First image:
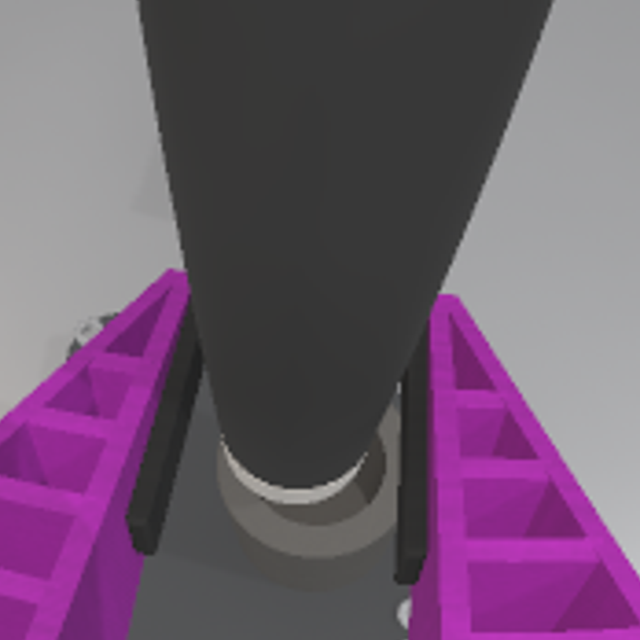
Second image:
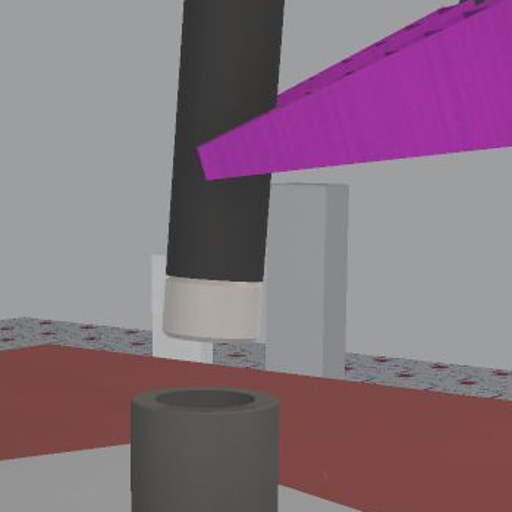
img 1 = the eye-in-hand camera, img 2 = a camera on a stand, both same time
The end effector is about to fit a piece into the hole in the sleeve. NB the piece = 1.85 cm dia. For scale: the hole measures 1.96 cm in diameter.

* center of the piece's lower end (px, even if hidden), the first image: [295, 437]
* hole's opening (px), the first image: [317, 461]
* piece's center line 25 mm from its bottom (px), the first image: [301, 380]
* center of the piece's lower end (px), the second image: [210, 338]
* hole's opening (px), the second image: [204, 398]
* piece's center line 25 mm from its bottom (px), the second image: [219, 205]
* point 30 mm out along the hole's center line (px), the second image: [205, 242]
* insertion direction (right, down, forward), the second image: [0.00, 0.98, 0.21]
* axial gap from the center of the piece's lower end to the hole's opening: 12.1 mm
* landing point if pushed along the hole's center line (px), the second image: [209, 401]
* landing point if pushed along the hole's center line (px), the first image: [295, 463]

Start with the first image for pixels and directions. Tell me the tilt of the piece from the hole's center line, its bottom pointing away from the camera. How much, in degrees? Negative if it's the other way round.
+4

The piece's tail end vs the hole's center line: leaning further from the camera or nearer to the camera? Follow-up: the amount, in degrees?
4° nearer

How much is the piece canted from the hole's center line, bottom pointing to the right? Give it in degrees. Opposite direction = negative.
-2

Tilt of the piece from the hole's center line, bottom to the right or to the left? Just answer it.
left

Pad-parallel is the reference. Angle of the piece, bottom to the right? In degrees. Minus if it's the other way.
-2
